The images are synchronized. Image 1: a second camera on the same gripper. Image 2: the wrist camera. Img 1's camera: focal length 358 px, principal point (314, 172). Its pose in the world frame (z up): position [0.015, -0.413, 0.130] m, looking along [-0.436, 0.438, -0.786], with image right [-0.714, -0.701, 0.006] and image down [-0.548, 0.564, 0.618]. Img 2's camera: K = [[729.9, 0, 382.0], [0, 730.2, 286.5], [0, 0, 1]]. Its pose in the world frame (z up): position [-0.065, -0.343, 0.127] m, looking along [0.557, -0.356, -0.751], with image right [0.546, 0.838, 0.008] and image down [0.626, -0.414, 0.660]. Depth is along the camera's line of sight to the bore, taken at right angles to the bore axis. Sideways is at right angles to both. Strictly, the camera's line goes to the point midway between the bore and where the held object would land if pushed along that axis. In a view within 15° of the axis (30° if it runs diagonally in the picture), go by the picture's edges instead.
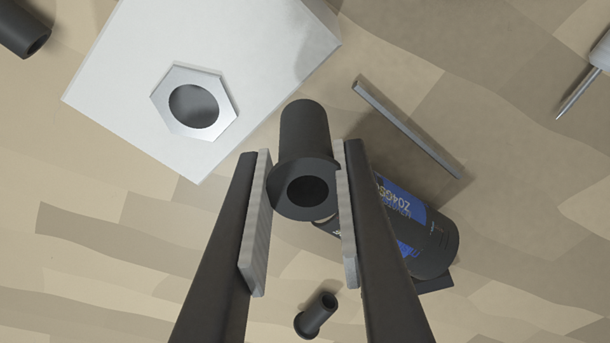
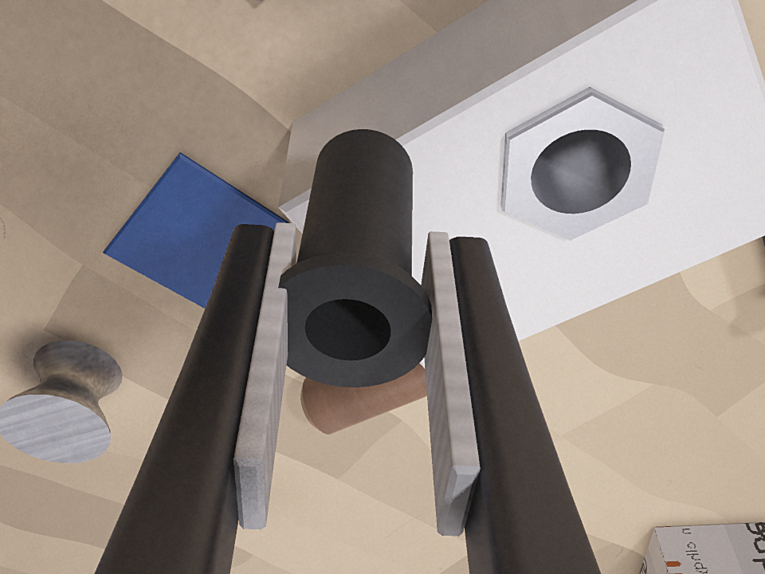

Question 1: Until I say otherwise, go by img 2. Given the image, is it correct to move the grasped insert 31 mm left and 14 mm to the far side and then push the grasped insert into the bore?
No. That move goes the wrong way. Tilt the grasped insert's tail end 2° right, pivoting on its leading end. Shift the grasped insert 31 mm right and 14 mm to the far side. Then guide it straight in.
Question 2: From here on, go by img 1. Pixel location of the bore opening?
(194, 107)
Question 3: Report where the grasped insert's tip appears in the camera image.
(303, 120)
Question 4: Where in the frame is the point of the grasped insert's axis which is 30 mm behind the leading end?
(307, 188)
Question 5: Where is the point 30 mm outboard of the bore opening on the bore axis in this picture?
(162, 166)
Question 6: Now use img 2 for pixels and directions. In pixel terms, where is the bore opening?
(580, 173)
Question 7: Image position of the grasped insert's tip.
(364, 172)
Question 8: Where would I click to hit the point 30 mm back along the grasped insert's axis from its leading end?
(348, 323)
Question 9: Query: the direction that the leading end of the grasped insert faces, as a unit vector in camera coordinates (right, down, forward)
[0.04, -0.66, 0.75]
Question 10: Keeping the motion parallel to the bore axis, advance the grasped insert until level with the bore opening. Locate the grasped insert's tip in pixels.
(365, 137)
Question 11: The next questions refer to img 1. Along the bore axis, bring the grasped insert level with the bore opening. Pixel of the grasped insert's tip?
(304, 104)
